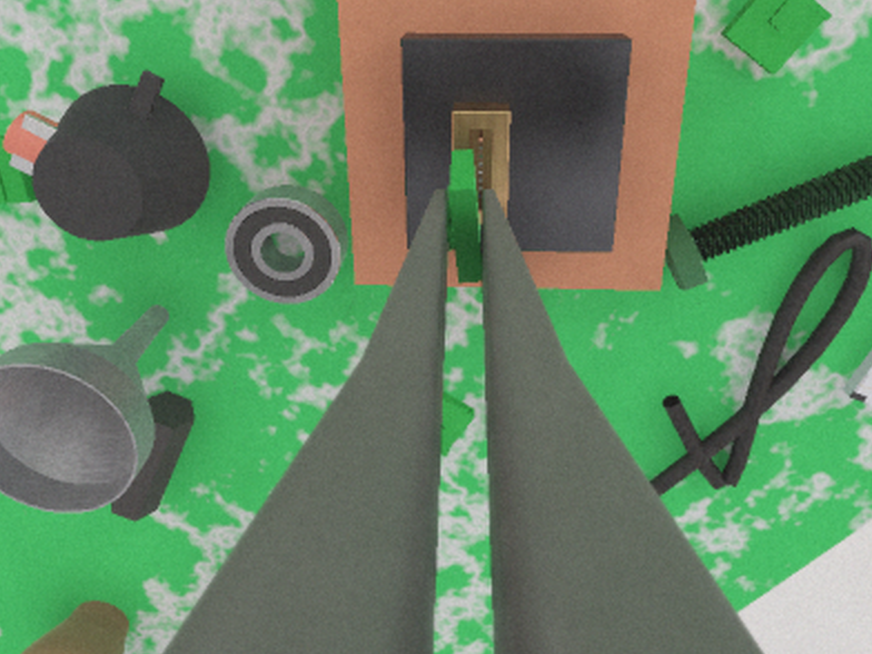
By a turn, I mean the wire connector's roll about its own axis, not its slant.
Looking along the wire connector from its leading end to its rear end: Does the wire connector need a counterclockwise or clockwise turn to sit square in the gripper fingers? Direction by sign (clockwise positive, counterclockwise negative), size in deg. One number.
-5
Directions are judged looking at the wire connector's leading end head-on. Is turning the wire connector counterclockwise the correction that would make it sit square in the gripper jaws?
Yes
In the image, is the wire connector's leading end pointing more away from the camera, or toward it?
Away
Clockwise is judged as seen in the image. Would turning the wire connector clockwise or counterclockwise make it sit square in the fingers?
Clockwise
